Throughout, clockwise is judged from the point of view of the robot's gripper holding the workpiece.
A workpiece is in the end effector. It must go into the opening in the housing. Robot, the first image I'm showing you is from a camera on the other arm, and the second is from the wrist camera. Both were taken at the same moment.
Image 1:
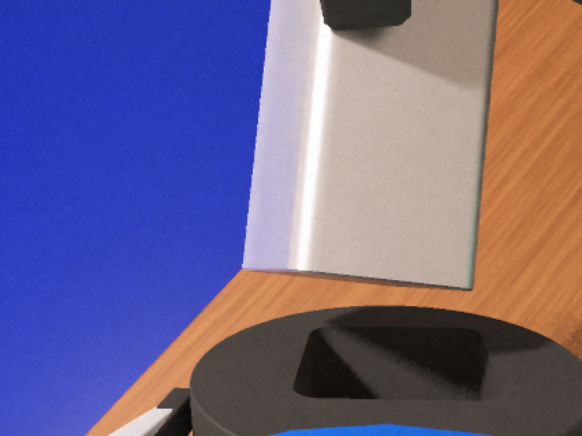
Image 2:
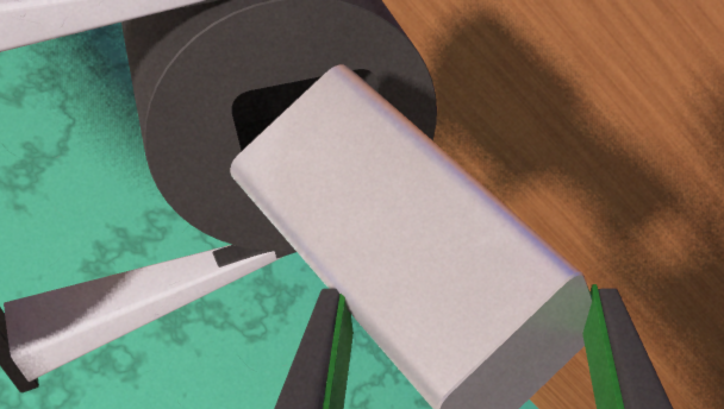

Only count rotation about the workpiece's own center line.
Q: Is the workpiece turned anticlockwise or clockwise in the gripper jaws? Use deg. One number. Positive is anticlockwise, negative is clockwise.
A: 22
